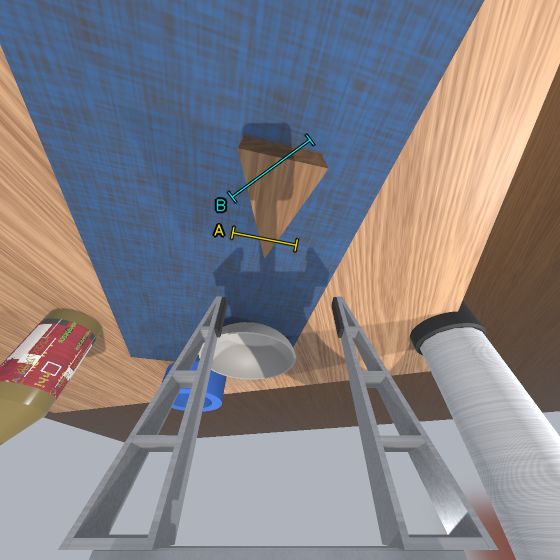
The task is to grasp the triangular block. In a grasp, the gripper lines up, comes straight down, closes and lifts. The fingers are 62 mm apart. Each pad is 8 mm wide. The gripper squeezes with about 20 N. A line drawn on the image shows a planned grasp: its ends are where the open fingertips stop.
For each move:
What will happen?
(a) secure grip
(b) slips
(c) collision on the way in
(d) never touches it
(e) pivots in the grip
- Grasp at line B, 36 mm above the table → d
